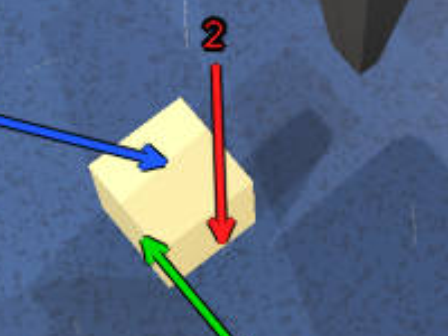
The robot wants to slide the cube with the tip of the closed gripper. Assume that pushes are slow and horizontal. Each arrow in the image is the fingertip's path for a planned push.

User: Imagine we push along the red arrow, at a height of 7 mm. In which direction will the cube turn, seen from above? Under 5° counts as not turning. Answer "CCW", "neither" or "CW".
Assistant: CW

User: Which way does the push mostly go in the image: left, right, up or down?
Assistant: down

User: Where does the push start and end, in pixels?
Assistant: From (215, 67) to (222, 239)
